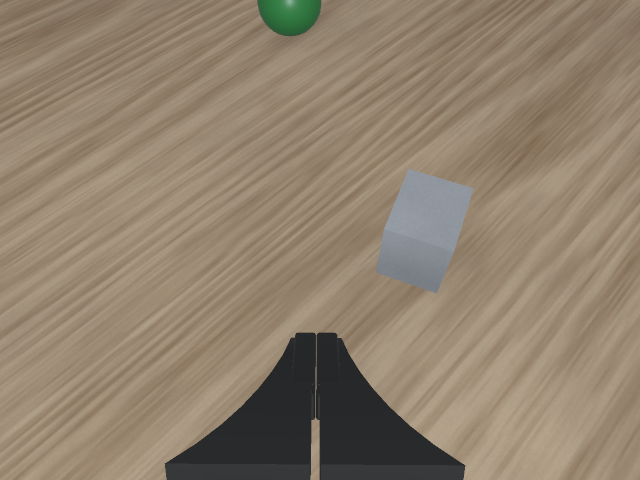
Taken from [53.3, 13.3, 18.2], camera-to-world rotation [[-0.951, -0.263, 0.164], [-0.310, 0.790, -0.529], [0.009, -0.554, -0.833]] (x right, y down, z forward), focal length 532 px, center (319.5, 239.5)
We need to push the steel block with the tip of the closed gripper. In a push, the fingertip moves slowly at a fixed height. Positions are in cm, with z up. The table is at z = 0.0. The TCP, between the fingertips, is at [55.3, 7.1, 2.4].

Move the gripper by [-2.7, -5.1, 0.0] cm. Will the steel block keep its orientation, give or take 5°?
No.

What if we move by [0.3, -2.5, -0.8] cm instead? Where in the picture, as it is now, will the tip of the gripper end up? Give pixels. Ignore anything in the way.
[330, 286]

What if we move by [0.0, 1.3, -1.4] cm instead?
[303, 394]

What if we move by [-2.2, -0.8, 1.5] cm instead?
[396, 320]

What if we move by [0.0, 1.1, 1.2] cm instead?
[304, 361]

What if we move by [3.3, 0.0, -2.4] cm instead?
[229, 342]
